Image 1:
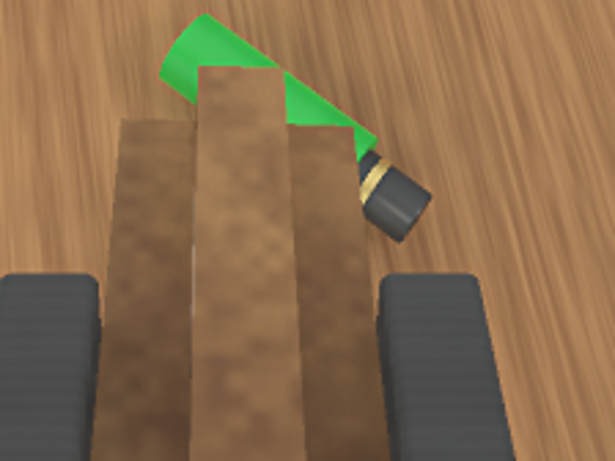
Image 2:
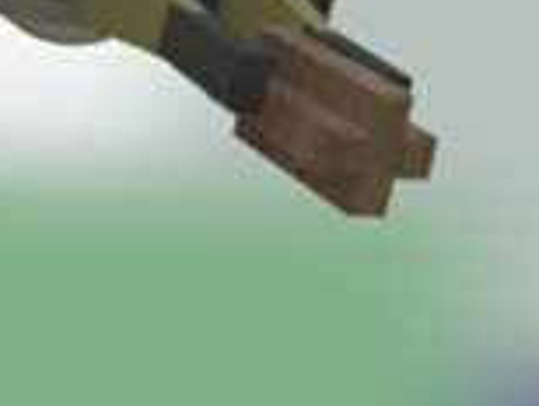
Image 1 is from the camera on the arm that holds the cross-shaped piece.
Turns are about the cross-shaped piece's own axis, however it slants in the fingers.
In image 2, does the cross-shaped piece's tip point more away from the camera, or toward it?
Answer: Toward
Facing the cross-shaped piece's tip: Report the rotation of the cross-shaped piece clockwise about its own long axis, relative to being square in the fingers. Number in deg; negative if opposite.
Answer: -2.6
